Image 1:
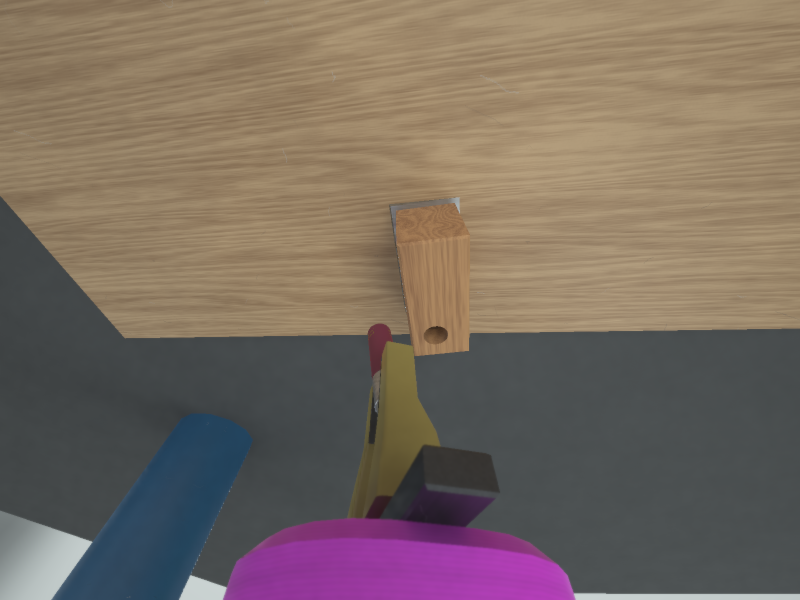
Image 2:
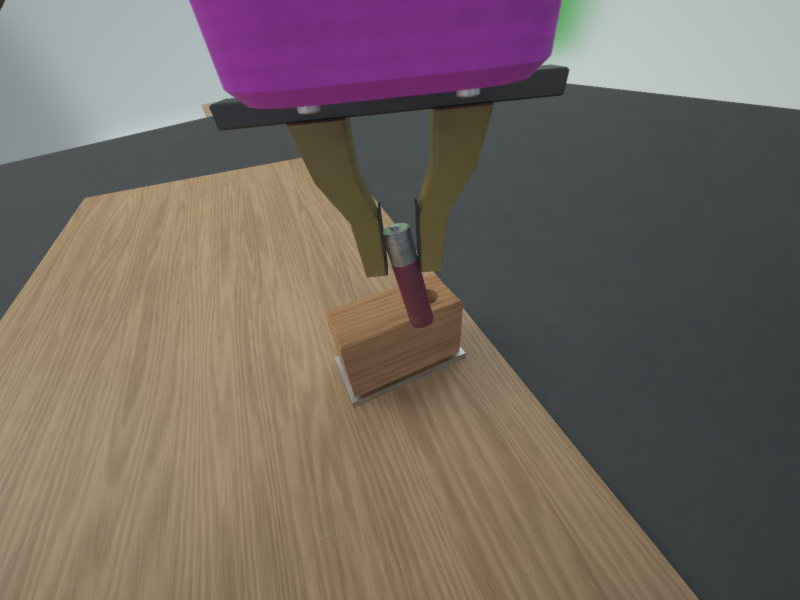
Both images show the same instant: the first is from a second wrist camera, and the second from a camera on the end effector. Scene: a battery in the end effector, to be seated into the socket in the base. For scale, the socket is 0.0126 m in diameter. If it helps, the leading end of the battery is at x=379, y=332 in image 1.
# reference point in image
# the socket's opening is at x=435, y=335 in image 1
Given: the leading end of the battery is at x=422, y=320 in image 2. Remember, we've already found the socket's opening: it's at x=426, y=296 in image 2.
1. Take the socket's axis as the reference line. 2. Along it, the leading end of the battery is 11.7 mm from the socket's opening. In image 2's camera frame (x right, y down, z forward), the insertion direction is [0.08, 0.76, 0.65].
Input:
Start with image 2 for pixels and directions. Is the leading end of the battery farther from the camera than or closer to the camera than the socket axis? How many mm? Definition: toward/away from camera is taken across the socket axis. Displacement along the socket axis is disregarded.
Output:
30.6 mm closer
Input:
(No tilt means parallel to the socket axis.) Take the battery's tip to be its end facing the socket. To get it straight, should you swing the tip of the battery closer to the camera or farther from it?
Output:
farther
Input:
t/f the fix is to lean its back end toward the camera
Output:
true
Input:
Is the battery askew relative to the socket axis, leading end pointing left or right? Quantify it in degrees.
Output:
11° right
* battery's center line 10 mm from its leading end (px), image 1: x=381, y=345
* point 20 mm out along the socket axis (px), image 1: x=440, y=365
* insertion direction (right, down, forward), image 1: [-0.01, -0.59, 0.81]
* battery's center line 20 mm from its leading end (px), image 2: x=411, y=283
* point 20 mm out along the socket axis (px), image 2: x=425, y=265
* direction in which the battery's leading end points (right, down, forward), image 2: [0.26, 0.79, 0.56]
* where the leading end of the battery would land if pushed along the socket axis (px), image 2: x=422, y=338
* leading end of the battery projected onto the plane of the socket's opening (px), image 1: x=380, y=316
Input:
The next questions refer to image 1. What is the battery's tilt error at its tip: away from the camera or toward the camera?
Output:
The tip is off by 8° away from the camera.
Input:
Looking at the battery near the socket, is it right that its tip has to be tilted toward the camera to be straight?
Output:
Yes
